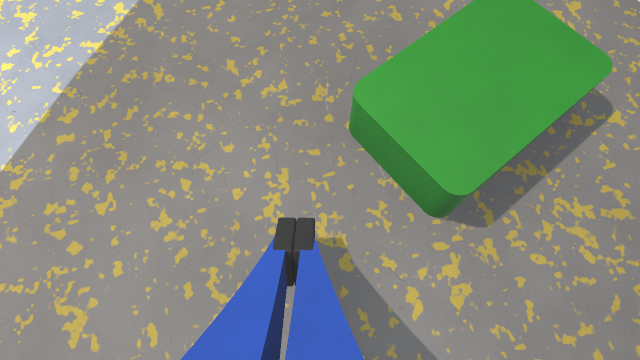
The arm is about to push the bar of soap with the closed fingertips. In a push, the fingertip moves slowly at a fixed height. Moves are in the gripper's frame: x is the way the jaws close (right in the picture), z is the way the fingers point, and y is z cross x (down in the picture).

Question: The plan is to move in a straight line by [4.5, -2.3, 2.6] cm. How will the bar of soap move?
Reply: It slides along with almost no turn.
